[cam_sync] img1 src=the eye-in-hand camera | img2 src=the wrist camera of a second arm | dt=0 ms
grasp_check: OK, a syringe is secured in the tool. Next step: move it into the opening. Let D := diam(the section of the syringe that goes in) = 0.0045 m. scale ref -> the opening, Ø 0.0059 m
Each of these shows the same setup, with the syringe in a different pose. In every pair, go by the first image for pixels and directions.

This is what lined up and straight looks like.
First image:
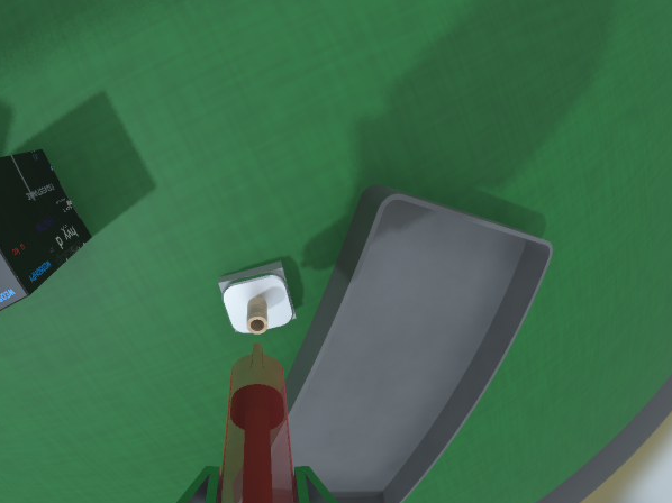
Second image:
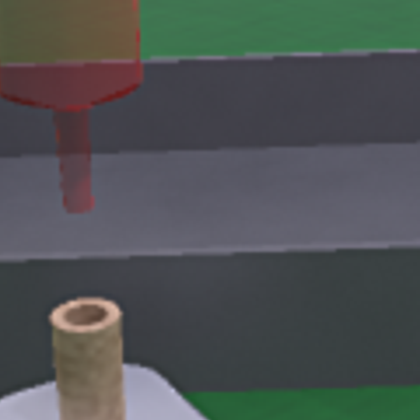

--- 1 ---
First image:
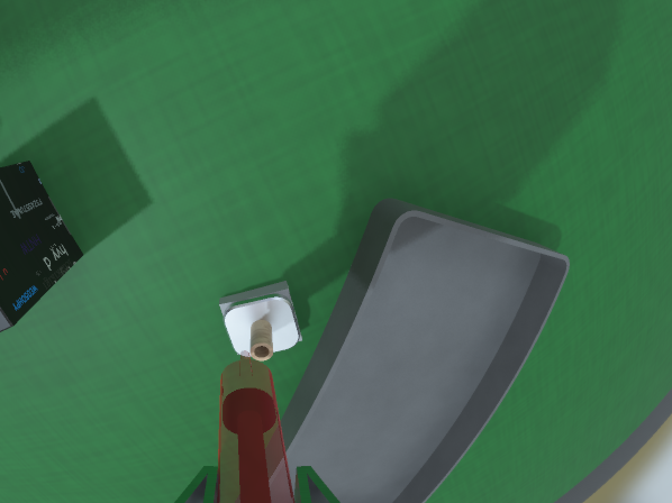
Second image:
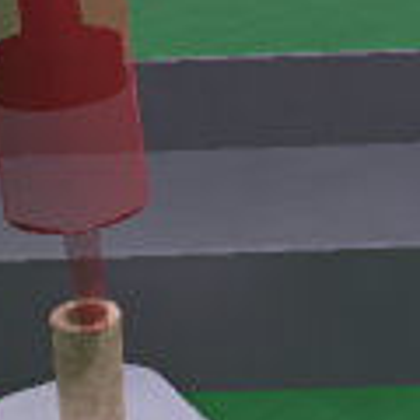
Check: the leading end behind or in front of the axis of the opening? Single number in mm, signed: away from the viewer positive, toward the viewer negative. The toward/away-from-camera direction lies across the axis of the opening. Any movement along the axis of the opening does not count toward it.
0.3
